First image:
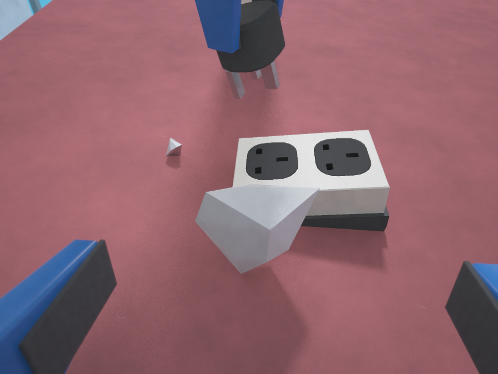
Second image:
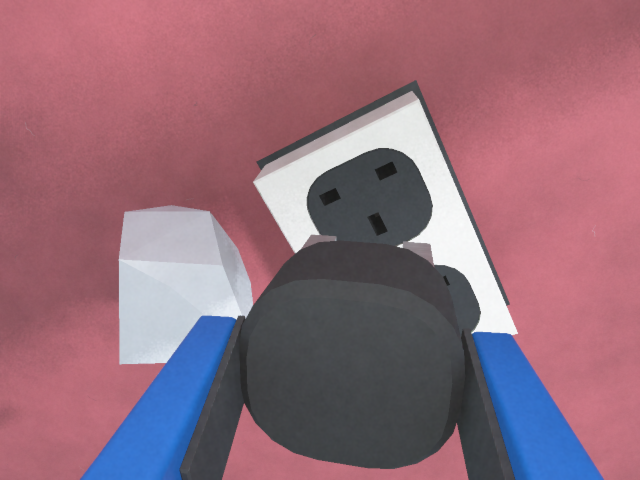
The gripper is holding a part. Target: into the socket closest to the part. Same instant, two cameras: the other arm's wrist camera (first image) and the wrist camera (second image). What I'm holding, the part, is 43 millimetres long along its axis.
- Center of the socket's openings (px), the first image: (271, 159)
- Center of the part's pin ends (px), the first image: (262, 87)
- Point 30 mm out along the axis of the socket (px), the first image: (268, 124)
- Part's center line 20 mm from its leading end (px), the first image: (253, 55)
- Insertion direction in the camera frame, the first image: [0.12, 0.72, 0.68]
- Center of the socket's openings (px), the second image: (368, 206)
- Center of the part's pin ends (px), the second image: (367, 282)
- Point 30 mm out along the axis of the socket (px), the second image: (369, 241)
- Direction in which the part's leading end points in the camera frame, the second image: [0.19, -0.28, 0.94]
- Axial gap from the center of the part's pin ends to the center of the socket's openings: 57.3 mm
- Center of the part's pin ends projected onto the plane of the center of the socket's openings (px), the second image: (366, 203)
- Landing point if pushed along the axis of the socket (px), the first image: (269, 160)

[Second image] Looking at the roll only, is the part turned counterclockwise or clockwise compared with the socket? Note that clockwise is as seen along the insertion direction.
Clockwise

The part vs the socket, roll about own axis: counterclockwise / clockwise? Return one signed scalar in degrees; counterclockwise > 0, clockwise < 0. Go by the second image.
-28

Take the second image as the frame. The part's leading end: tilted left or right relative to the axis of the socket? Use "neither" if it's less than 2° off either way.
Right

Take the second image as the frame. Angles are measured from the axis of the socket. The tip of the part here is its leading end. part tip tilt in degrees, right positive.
5

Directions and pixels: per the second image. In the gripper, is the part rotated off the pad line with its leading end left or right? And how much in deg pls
5° right

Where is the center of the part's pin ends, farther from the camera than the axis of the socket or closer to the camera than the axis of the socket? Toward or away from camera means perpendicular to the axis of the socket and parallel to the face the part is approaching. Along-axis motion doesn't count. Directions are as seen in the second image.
Closer

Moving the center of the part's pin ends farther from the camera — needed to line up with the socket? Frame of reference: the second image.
Yes

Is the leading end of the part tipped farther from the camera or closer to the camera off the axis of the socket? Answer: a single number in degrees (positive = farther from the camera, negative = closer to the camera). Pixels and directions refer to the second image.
8
